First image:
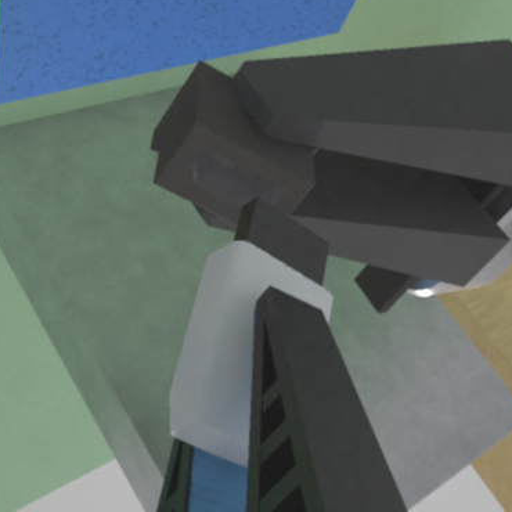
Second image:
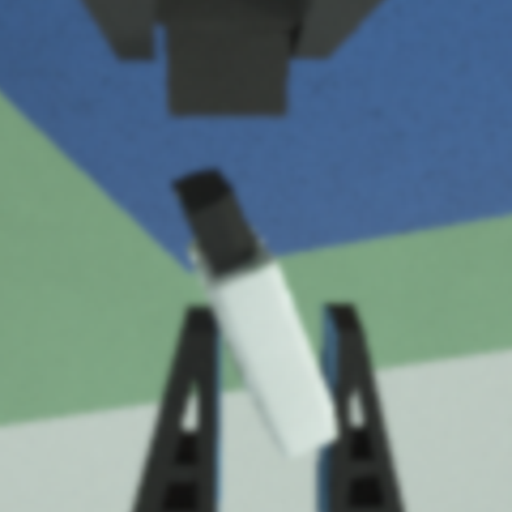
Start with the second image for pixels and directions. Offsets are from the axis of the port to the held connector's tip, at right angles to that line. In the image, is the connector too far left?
Yes
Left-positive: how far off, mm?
3.1 mm
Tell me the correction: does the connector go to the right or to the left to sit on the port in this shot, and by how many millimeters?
To the right, 3.1 millimeters
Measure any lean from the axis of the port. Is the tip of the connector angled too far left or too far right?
Too far left
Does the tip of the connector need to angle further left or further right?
Further right
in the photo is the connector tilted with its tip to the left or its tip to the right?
left
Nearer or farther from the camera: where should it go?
farther
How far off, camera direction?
8.7 mm too close to the camera.
